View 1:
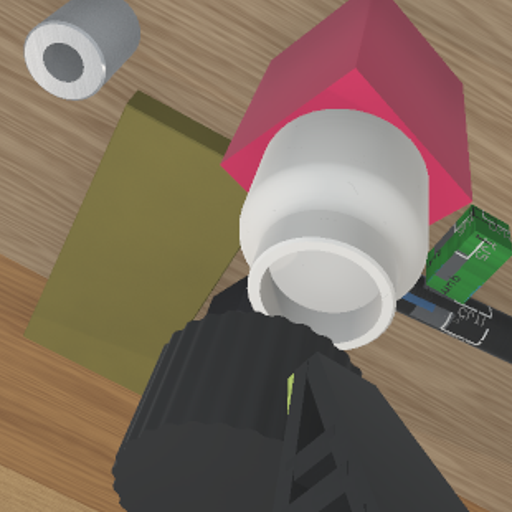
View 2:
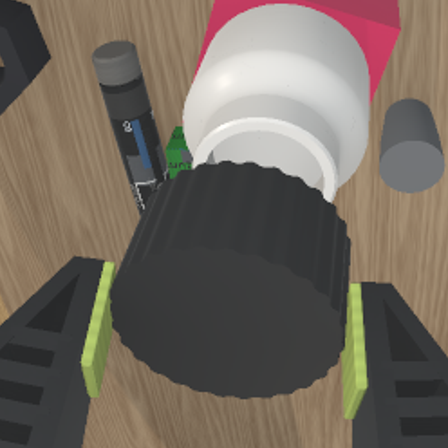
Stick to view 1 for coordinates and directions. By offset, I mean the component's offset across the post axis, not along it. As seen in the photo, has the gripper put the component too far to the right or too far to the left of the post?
It has put it too far to the left.
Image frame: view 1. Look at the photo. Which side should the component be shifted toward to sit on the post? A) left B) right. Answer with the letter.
B
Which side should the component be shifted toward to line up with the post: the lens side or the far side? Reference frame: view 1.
the far side
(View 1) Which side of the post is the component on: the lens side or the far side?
the lens side
